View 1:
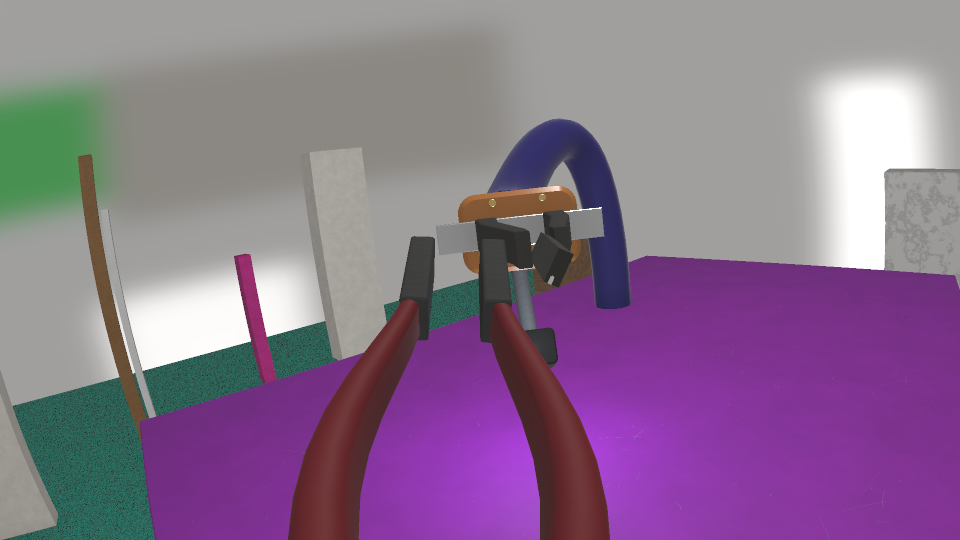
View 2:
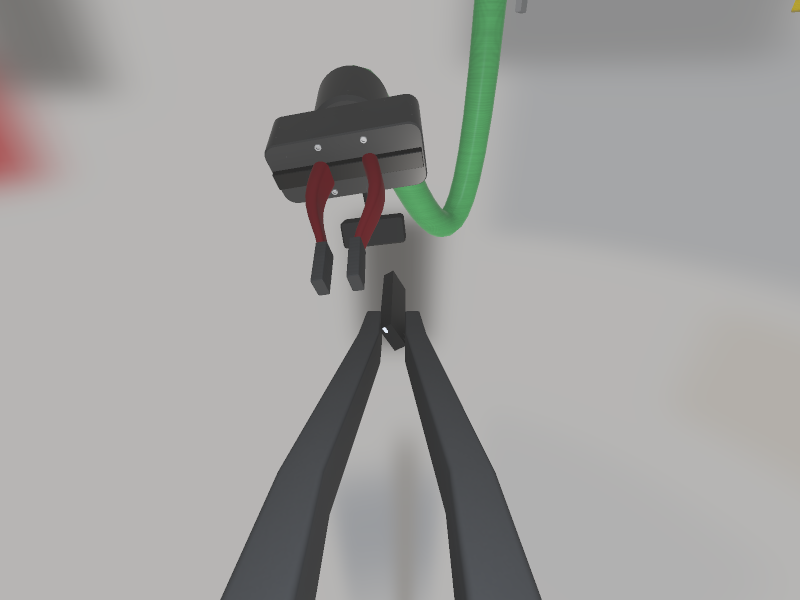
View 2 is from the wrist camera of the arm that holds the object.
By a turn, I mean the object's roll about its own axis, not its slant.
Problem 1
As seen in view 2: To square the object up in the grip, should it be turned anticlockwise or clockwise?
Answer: Clockwise

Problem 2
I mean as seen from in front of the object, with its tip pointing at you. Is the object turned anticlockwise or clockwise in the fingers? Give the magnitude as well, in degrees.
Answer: 30° clockwise
